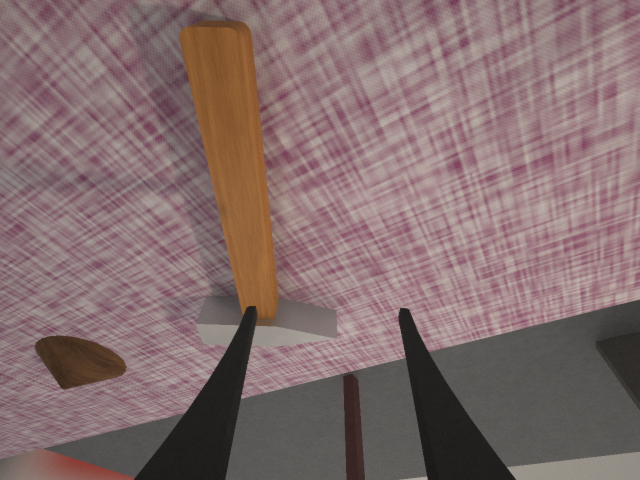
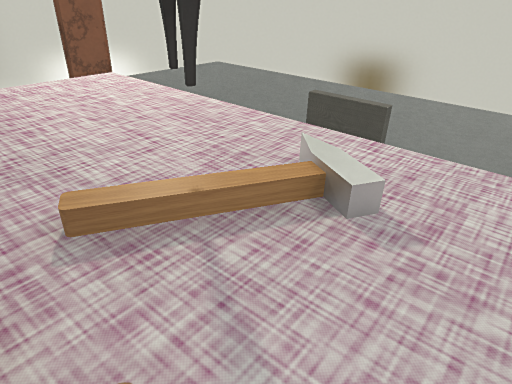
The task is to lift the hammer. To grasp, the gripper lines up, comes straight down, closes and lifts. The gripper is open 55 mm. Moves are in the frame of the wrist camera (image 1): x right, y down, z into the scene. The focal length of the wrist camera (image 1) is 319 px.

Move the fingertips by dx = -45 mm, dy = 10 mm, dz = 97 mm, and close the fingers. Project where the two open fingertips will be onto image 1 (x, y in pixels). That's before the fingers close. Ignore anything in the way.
(218, 293) and (298, 294)

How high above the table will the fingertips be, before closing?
12 mm

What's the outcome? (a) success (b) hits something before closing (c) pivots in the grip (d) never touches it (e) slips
a
